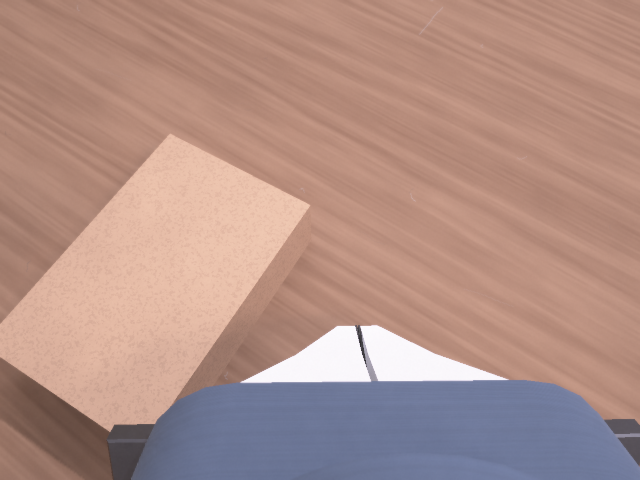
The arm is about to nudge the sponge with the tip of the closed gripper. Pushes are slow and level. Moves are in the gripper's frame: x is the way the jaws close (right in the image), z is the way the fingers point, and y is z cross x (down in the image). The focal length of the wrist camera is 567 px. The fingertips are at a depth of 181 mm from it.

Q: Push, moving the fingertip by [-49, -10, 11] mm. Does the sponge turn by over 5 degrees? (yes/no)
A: no

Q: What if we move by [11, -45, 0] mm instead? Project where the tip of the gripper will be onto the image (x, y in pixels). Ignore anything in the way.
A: [397, 197]

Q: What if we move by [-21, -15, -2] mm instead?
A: [290, 294]
